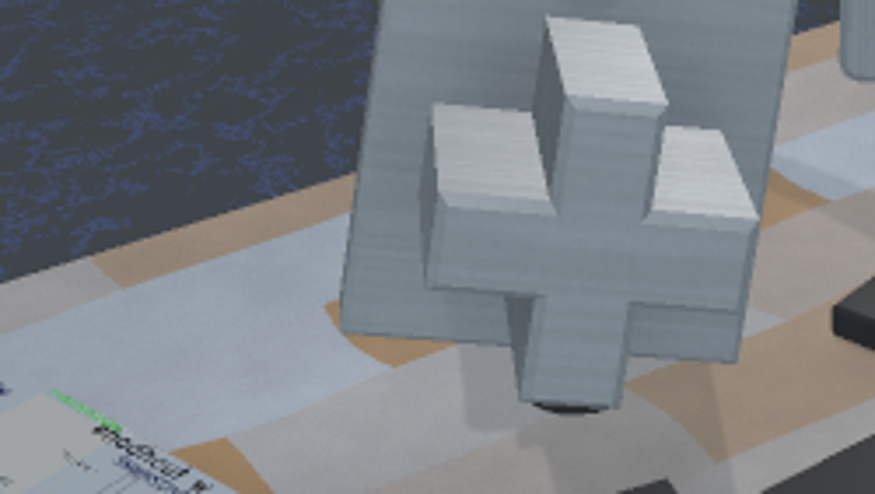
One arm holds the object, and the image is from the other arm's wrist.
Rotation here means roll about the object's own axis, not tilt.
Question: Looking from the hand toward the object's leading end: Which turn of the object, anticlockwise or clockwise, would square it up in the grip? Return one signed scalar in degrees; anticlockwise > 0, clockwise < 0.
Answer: -8

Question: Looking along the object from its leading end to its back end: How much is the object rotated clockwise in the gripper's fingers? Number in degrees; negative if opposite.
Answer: 8

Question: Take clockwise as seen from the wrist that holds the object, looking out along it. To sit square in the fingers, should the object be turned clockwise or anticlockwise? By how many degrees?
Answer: clockwise, 8 degrees

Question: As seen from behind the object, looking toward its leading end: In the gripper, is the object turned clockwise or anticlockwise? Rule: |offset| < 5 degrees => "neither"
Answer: anticlockwise
